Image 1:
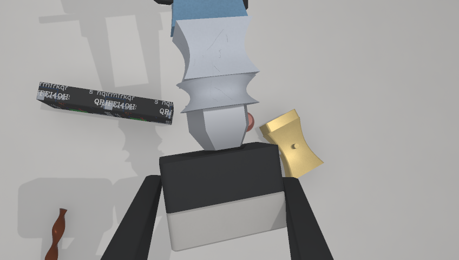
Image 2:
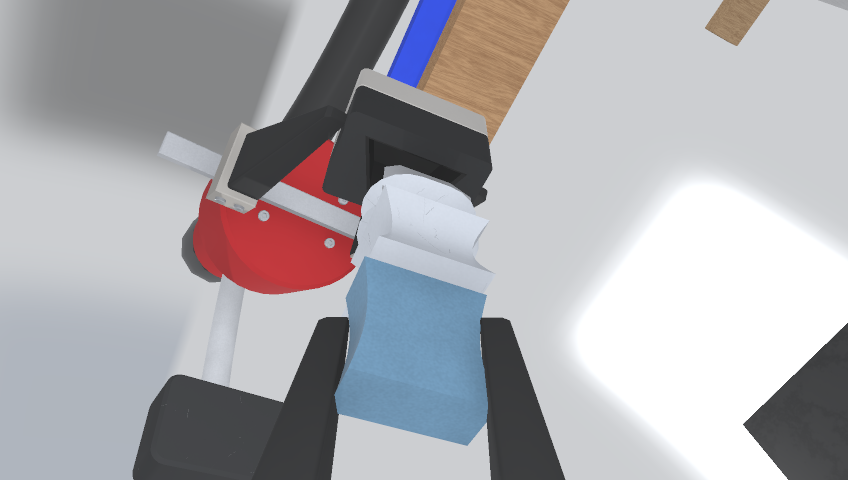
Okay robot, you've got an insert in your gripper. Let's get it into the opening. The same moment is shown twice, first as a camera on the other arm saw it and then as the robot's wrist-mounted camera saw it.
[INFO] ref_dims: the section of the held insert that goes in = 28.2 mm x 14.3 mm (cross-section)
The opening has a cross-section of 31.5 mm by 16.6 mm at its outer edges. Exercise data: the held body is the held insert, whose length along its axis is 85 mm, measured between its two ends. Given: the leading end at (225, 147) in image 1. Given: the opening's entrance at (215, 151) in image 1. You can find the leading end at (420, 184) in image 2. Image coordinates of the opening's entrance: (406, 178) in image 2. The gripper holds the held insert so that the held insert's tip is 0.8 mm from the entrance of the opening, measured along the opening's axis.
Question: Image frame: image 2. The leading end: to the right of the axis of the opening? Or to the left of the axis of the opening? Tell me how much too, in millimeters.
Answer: Right, 5 mm
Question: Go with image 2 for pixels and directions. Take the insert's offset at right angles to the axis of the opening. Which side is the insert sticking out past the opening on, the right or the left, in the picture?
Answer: right
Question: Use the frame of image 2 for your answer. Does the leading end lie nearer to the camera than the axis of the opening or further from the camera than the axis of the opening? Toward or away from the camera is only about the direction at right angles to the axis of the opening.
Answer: Further
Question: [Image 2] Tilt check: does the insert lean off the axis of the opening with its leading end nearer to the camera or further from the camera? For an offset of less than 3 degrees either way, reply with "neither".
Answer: neither
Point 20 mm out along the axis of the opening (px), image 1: (208, 105)
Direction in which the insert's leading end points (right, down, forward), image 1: [0.14, 0.99, 0.04]
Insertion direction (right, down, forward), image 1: [0.14, 0.99, 0.04]
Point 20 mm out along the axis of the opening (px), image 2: (403, 215)
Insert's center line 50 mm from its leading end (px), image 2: (416, 292)
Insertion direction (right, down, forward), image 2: [0.01, -0.62, 0.78]
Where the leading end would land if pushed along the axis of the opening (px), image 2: (420, 183)
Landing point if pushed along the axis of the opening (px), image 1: (225, 149)
